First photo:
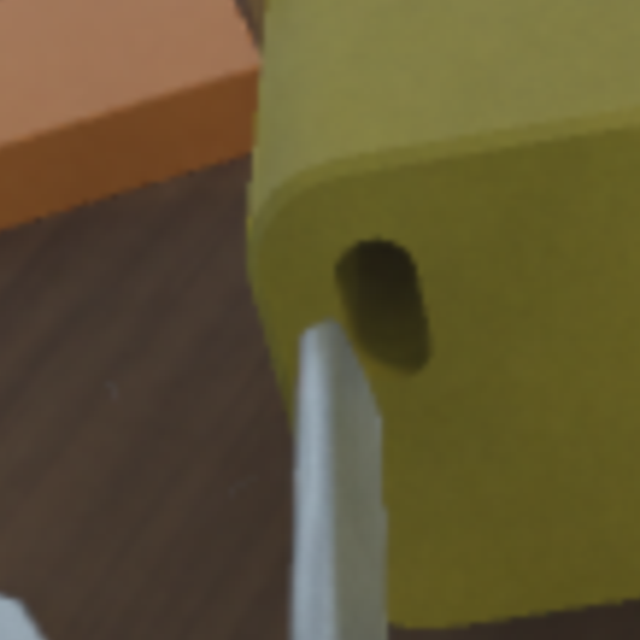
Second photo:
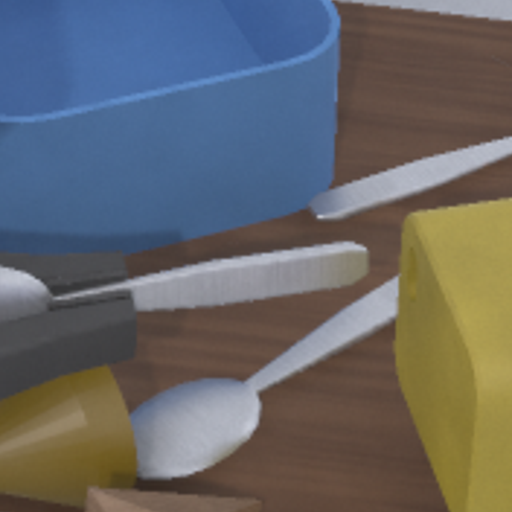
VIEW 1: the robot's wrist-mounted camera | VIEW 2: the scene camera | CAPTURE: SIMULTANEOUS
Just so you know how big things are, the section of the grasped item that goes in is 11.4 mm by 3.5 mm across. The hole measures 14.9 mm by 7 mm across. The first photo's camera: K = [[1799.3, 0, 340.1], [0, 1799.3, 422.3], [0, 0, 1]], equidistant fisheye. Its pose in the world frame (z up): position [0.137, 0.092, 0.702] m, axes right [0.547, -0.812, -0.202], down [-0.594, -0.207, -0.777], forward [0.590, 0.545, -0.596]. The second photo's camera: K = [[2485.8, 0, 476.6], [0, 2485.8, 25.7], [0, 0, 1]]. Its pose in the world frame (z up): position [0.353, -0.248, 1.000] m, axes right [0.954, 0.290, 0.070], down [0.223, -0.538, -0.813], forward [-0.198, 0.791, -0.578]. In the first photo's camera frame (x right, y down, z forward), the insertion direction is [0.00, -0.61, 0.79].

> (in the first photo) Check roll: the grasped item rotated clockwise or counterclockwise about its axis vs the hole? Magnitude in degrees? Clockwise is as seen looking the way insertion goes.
counterclockwise, 10°

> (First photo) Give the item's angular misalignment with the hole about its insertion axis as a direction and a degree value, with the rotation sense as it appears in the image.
anticlockwise 10 deg

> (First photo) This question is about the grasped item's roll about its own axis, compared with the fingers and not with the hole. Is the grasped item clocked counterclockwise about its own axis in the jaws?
yes

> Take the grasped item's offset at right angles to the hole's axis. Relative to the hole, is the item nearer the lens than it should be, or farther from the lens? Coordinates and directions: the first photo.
Nearer

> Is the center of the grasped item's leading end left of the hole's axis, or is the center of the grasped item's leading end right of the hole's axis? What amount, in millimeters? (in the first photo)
left, 4 mm

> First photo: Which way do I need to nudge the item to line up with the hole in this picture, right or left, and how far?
Right, 4 mm
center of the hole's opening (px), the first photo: (384, 311)
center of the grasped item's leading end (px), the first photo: (340, 353)
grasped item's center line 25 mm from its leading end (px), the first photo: (340, 560)
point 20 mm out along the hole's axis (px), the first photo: (389, 455)
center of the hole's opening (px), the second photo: (412, 275)
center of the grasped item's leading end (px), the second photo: (366, 261)
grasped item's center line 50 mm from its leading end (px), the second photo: (153, 292)
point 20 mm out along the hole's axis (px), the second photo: (329, 287)
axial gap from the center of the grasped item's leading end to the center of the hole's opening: 10 mm
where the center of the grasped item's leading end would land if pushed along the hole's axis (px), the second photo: (409, 254)
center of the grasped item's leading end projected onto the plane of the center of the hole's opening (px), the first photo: (340, 283)
